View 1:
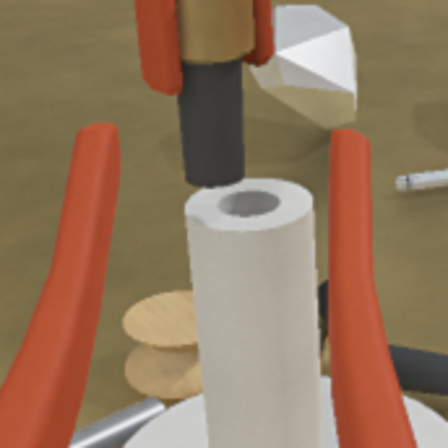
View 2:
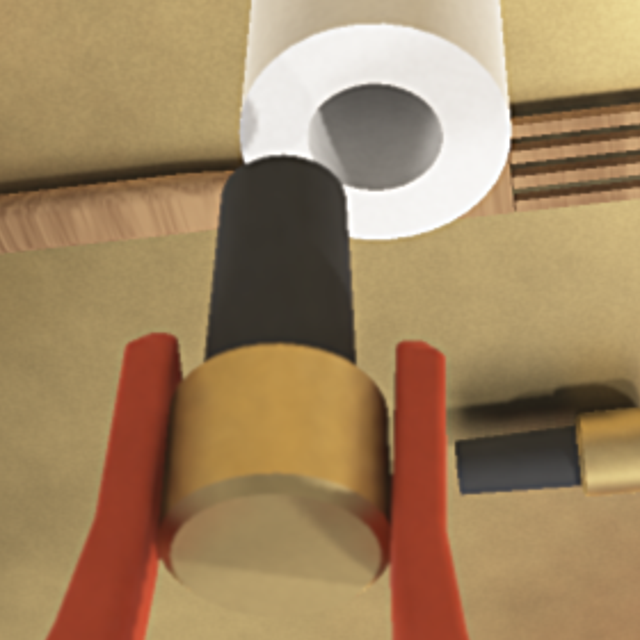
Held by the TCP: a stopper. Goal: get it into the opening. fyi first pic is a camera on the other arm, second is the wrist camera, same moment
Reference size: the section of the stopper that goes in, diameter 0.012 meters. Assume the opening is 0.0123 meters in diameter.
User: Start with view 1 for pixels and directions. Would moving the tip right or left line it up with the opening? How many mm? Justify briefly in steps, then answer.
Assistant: Tip at (215, 177), opening at (248, 203)
Gap along the axis ≈ 8.2 mm
Pushed straight in, it lands at (218, 217)
Its miss has a component of 31.5 px left
Scale that way ≈ 5.31 px/mm
Offset = 31.5 / 5.31 = 5.9 mm
Final answer: Right, 5.9 mm
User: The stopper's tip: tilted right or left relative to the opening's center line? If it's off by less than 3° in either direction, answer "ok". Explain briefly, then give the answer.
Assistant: Tip at (215, 177)
30 mm back along its center line: (205, 19)
If it were straight, that would be at (203, 20)
The difference has a component of 2.6 px right
At about 5.71 px/mm, that's 2.6 / 5.71 = 0.5 mm
Its tail end leans asin(0.5 / 30) = 1° that way, so its tip points left
Final answer: ok
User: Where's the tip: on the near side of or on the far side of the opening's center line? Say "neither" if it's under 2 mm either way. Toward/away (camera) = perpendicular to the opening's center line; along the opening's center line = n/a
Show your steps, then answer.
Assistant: View 1: tip at (215, 177), opening at (248, 203)
View 2: tip at (284, 204), opening at (375, 139)
Let g be the gap along the axis, d the offset away from view 1's camera, and s the offset to the right in view 1
s ≈ -5.9 mm
In view 1 it looks 5.3 mm out along the axis: 0.91 g + 0.41 d + 0.01 s = 5.3
In view 2 it looks 5.6 mm out along the axis: 0.63 g - 0.62 d + 0.47 s = 5.6
Solving: g = 8.2 mm, d = -5.2 mm
Final answer: Near side
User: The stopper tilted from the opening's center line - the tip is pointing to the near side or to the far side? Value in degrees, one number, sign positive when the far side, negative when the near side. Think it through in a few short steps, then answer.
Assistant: If it were straight, the stopper would be seen about 67° from end-on
It's seen about 69° from end-on
Its tail end leans 69 - 67 = 2° to the far side, so its tip points to the near side
Final answer: -2
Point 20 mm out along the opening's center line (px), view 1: (242, 105)
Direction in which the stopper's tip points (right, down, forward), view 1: [0.03, 0.92, 0.39]
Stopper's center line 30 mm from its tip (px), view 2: (278, 471)
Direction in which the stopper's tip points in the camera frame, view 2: [-0.03, -0.76, 0.65]
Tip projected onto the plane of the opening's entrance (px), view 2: (287, 144)
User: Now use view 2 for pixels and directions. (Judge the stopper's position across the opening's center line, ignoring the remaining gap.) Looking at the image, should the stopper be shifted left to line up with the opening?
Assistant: No
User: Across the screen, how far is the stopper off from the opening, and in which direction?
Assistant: 7.8 mm to the left
